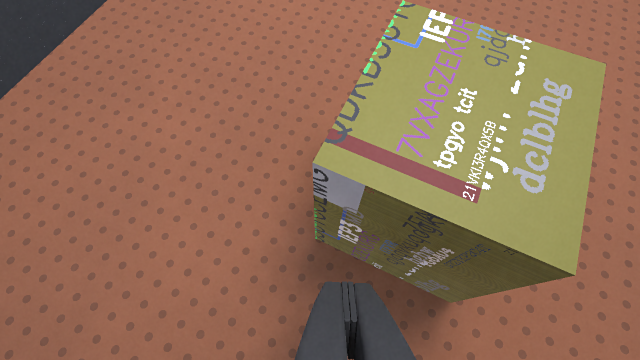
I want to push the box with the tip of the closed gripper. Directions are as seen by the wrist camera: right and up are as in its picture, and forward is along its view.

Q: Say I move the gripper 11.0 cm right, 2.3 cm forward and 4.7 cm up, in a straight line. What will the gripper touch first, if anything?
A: The box

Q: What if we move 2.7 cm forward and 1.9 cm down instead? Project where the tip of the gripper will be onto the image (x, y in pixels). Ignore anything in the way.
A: (341, 319)
